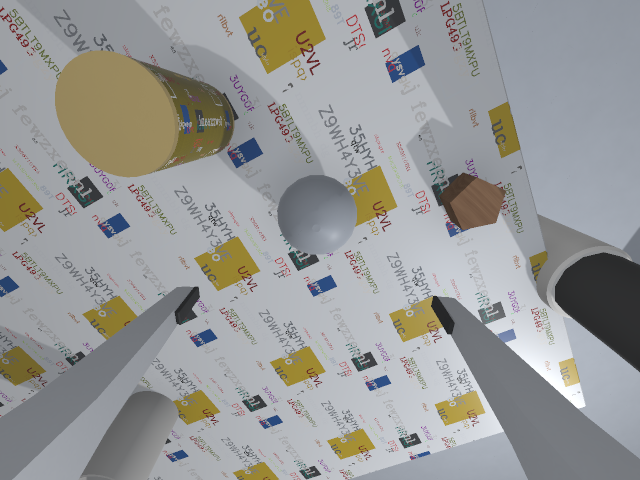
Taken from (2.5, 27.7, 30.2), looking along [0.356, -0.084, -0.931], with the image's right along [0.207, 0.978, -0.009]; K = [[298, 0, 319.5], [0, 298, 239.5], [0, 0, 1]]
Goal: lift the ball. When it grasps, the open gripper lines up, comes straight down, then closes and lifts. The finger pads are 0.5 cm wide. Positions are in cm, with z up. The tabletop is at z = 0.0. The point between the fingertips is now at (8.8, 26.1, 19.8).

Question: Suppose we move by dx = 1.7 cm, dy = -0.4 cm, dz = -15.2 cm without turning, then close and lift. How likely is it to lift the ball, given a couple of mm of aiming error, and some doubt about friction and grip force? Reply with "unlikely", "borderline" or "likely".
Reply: likely

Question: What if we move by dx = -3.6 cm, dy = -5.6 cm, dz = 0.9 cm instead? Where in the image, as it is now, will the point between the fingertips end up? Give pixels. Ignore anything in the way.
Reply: (138, 251)

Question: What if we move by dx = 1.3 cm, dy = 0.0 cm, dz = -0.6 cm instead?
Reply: (322, 314)
